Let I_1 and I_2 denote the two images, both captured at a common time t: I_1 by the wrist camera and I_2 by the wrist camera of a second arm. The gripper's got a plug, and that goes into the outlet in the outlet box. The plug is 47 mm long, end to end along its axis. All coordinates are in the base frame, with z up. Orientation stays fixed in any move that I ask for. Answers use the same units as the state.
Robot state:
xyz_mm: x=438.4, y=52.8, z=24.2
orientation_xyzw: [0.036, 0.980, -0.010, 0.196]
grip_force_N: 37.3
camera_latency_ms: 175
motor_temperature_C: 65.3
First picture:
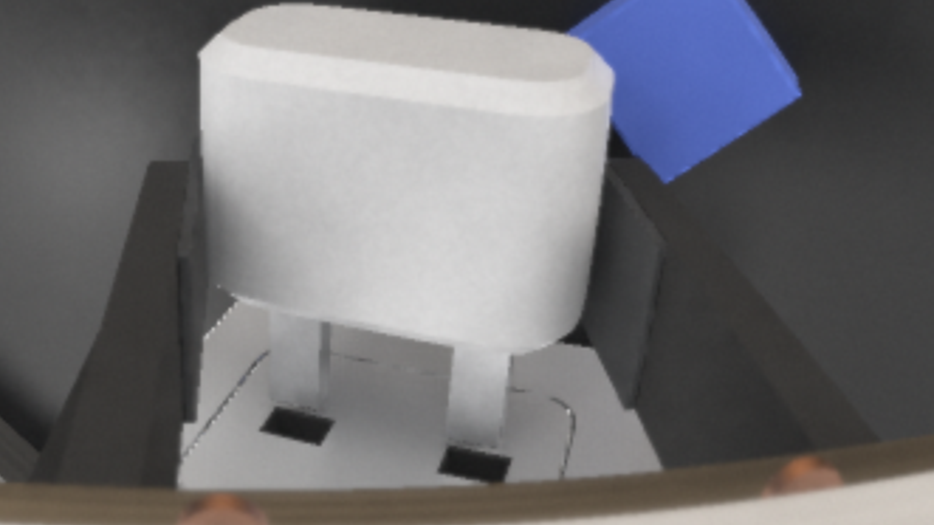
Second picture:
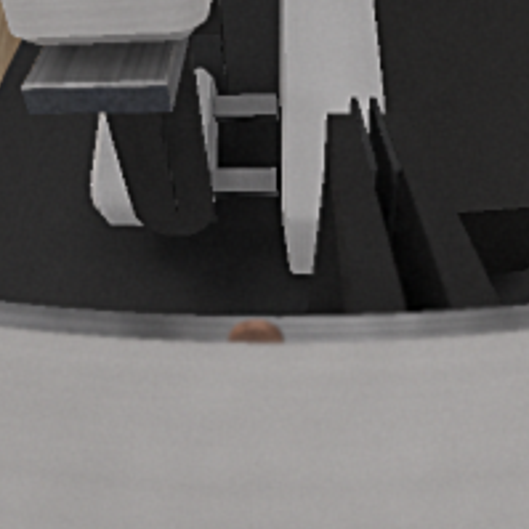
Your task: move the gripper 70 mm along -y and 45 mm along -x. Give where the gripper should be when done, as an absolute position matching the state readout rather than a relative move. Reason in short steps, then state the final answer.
Now at x=438.4, y=52.8, z=24.2
Move by x=-45.0, y=-70.0, z=0.0
x: 438.4 - 45.0 = 393.4
y: 52.8 - 70.0 = -17.2
z: 24.2 + 0.0 = 24.2
Final answer: x=393.4, y=-17.2, z=24.2
